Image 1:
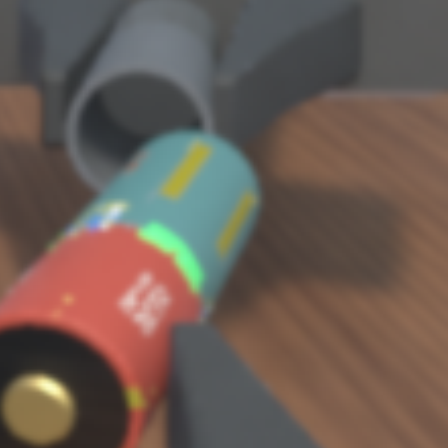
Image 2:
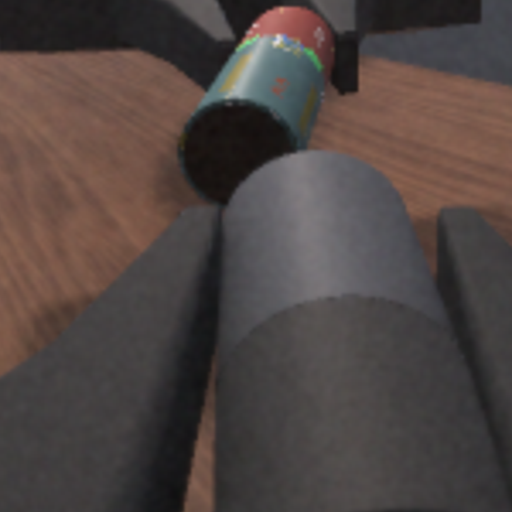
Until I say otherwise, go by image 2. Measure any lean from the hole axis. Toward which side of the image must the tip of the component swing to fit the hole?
Right

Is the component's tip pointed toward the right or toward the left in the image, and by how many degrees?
Toward the left, 9°

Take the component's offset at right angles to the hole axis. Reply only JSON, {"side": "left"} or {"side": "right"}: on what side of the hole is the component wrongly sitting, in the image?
{"side": "left"}
